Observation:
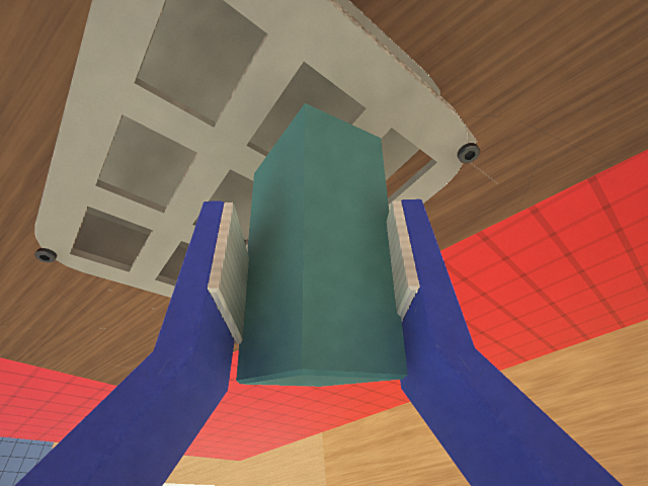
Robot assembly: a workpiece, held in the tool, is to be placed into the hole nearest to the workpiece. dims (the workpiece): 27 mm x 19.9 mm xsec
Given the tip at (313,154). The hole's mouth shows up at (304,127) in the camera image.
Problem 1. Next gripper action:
Tilt the workpiece's tail end 5° right and 16° to the near side, pivoting on its tip. Twist it 7° clockwise, as seen from its tail end. Move the workpiece 1.4 mm left. Then guide it straight in.

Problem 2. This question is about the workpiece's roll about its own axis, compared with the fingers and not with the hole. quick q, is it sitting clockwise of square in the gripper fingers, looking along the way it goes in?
yes

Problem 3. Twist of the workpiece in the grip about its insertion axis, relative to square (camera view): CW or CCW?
CW

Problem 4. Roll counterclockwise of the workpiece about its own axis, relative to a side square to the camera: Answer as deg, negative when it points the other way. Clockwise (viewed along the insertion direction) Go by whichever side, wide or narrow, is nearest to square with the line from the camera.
-31

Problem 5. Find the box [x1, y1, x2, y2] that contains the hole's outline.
[246, 61, 366, 178]

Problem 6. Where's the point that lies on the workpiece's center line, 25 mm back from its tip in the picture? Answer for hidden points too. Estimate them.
(313,247)

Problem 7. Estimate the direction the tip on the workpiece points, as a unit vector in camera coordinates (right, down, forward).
[0.00, -0.90, 0.44]

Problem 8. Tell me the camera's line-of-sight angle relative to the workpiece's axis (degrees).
50

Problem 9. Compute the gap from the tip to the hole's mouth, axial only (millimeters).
13.9

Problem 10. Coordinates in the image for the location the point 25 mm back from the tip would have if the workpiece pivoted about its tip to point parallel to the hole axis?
(322,226)

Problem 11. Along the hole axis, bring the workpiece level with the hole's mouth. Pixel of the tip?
(309,125)
